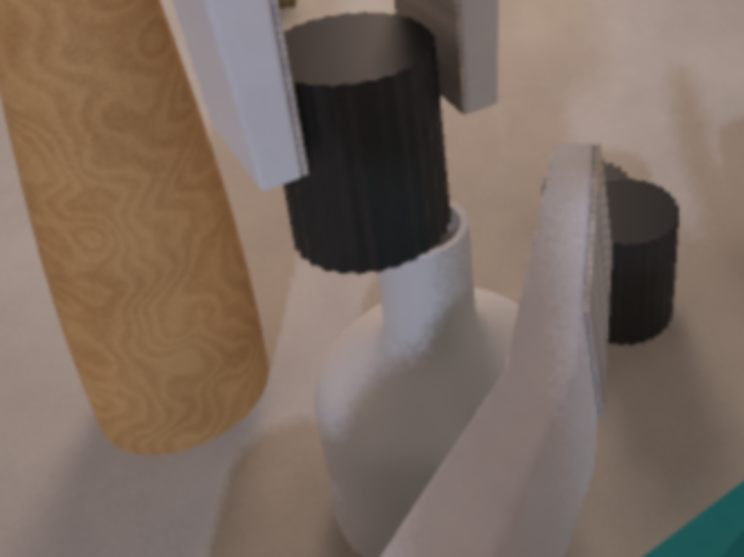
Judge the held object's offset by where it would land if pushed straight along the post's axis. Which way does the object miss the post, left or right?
left
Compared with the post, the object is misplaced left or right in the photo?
Left
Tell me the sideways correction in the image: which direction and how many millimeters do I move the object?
Right, 6.5 mm
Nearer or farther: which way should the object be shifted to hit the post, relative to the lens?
Farther
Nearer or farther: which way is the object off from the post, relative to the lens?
Nearer
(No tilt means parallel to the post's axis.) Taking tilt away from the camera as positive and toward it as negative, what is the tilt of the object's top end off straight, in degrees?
+4°
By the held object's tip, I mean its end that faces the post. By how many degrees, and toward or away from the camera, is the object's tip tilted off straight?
4 degrees, toward the camera.
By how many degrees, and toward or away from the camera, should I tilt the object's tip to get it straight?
4 degrees, away from the camera.
